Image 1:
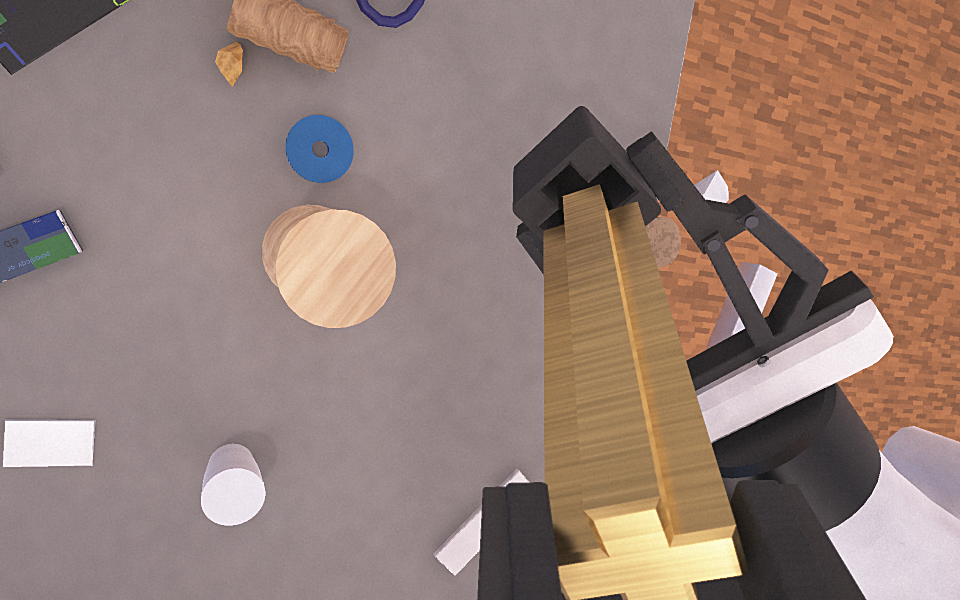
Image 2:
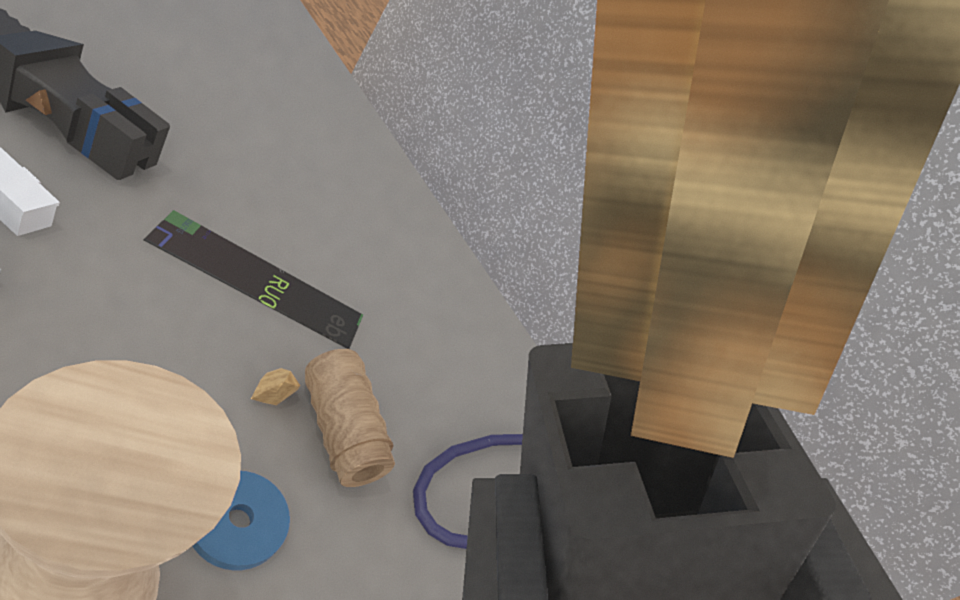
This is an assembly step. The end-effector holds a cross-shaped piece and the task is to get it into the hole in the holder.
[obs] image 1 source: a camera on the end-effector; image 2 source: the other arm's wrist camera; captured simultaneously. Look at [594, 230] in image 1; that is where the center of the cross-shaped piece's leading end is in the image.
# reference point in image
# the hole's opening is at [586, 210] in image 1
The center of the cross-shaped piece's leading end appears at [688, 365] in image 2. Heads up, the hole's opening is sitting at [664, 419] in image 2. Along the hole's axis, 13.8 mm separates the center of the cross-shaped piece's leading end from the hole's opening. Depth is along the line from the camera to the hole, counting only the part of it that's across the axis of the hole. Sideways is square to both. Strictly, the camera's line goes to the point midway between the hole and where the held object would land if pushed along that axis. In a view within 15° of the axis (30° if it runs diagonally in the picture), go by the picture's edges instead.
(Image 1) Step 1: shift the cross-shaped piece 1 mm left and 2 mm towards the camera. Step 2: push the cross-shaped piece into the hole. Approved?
No. Tilt the cross-shaped piece's rear end 2° right, pivoting on its leading end. Roll it 24° counterclockwise, as seen from its rear end. Then make that move, and guide it straight in.

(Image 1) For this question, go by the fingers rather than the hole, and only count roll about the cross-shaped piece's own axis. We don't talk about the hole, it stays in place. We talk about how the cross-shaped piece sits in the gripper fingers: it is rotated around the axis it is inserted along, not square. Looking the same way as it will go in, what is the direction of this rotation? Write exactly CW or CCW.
CCW

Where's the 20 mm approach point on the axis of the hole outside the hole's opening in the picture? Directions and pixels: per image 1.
[592, 234]

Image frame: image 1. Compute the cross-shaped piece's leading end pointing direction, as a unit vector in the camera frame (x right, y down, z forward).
[0.08, -0.54, 0.84]

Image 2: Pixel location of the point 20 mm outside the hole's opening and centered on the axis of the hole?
[692, 322]

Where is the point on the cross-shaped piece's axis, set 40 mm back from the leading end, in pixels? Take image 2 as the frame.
[755, 81]

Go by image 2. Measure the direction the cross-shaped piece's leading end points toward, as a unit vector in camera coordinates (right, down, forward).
[0.04, 0.77, 0.63]

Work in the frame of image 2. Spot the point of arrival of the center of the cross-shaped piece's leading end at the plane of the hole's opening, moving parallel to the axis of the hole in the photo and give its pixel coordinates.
[669, 430]

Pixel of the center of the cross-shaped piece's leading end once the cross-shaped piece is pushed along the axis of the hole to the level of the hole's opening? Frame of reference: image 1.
[590, 213]
